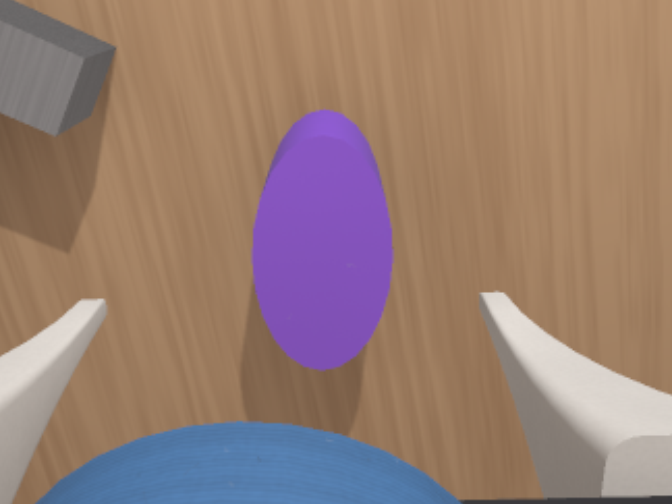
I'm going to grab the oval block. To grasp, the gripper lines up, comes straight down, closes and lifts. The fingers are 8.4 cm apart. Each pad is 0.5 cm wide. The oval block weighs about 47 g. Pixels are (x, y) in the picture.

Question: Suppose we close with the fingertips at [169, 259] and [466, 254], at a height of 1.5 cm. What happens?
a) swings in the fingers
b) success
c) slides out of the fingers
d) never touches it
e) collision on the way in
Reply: b
